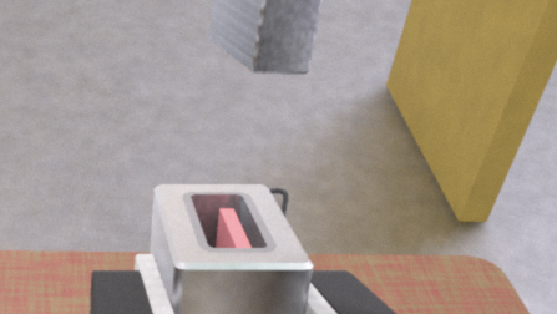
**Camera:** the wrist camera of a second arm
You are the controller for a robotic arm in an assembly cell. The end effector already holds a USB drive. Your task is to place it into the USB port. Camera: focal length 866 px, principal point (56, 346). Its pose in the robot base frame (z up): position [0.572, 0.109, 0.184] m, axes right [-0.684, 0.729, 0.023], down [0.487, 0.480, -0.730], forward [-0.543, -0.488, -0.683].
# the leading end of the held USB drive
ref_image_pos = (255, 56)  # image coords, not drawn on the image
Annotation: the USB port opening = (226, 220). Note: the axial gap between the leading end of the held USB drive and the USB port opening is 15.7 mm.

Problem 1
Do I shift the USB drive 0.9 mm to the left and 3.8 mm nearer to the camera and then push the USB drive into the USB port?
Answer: Not yet. That move goes the wrong way. Tilt the USB drive's tail end 2.3° to the left, pivoting on its tip. Turn it 7.3° clockwise, as seen from its tail end. Move the USB drive 0.9 mm to the left and 3.8 mm further from the camera. Then guide it straight in.
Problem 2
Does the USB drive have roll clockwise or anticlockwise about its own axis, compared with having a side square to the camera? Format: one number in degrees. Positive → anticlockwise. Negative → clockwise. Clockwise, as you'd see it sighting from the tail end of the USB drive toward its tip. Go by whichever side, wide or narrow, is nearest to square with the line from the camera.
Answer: 20.3
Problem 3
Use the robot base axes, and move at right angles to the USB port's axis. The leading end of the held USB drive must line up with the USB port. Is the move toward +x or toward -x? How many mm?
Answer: 2.8 mm -x
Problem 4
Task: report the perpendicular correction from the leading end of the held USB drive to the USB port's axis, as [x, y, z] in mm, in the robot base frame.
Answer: [-2.8, -2.6, -0.8]
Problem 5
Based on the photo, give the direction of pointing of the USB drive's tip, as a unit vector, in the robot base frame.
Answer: [0.17, 0.13, -0.98]
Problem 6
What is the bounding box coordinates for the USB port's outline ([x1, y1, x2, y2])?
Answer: [189, 195, 268, 248]
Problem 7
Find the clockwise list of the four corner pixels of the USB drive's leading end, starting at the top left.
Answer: (207, 39), (257, 40), (310, 74), (251, 74)
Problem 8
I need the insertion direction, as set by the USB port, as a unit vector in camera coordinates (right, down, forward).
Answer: [0.00, 0.86, 0.52]
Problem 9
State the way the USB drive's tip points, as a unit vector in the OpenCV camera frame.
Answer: [-0.04, 0.86, 0.51]
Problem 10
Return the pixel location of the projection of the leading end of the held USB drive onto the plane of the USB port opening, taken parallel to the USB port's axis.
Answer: (234, 237)
